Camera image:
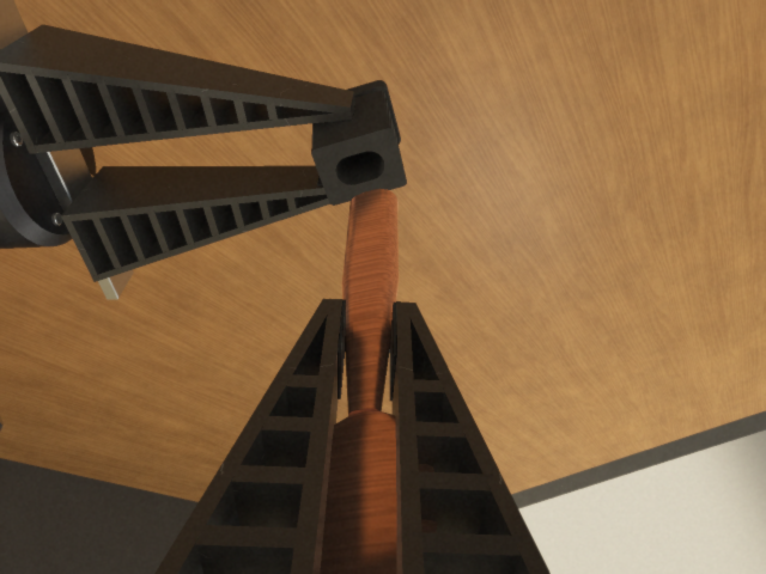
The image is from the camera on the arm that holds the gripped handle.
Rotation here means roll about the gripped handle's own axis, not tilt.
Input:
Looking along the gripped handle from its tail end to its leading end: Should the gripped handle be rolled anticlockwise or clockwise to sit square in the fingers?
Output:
clockwise
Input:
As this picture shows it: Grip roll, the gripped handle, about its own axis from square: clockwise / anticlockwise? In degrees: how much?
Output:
18.4° anticlockwise
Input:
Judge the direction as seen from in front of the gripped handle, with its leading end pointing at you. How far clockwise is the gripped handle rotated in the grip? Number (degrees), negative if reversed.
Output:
18.4
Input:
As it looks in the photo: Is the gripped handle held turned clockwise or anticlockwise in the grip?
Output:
anticlockwise
